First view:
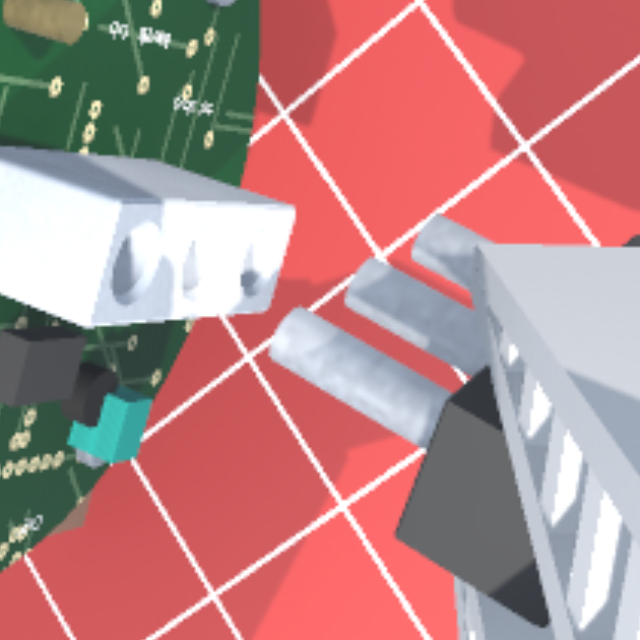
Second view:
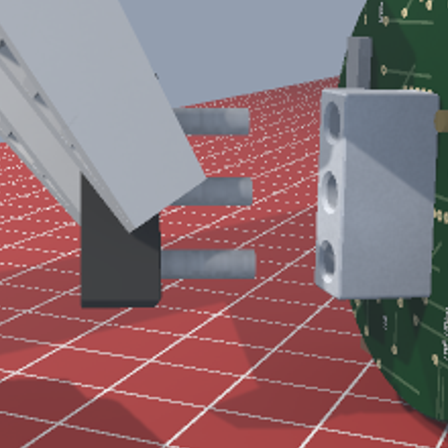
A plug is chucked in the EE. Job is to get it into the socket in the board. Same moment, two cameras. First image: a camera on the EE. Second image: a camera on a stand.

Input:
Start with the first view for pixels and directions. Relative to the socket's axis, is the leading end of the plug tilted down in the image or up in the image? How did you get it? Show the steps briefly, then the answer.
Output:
Leading end at [360, 281]
10 mm back along its center line: [462, 338]
If it were straight, that would be at [469, 319]
The difference has a component of 20.1 px down in the image
At about 12.24 px/mm, that's 20.1 / 12.24 = 1.6 mm
Its tail end leans asin(1.6 / 10) = 9° that way, so its leading end points up in the image
Final answer: Up

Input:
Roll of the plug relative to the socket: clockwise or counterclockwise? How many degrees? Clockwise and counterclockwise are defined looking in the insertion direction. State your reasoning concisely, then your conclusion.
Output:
Across its leading end, its midline runs from [353, 302] to [367, 260]
Matched to the socket, that would run from [349, 304] to [371, 259]
So it's rolled about 21° counterclockwise
Final answer: Counterclockwise, 21°

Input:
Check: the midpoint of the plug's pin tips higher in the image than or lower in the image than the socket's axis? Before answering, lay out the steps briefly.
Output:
Leading end at [360, 281], socket at [203, 262]
Gap along the axis ≈ 15.2 mm
Pushed straight in, it lands at [207, 228]
Its miss has a component of 33.1 px up in the image
Scale that way ≈ 11.23 px/mm
Offset = 33.1 / 11.23 = 2.9 mm
Final answer: Higher

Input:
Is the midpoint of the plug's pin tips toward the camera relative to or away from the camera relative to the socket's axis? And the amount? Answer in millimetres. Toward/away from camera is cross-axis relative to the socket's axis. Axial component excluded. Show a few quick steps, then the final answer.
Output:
The first view: leading end at [360, 281], socket at [203, 262]
The second view: leading end at [250, 191], socket at [329, 192]
Let g be the gap along the axis, d the offset away from the first view's camera, and s the offset downward in the first view
s ≈ -2.9 mm
In the first view it looks 13.0 mm out along the axis: 0.9 g + 0.43 d = 13.0
In the second view it looks -0.4 mm across the axis (down is positive): 0.95 d - 0.32 s = -0.4
Solving: g = 15.1 mm, d = -1.4 mm
Final answer: Toward, 1.4 mm

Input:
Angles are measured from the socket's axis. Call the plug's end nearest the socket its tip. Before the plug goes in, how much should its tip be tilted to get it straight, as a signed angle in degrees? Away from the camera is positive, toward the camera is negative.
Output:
+2°

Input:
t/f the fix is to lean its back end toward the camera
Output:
true
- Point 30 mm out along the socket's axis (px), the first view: [517, 375]
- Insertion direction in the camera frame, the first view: [-0.84, -0.30, 0.46]
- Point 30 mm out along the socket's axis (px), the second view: [159, 194]
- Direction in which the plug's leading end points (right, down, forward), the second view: [1.00, 0.00, 0.01]
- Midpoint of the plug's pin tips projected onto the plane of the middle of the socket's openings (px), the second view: [336, 190]
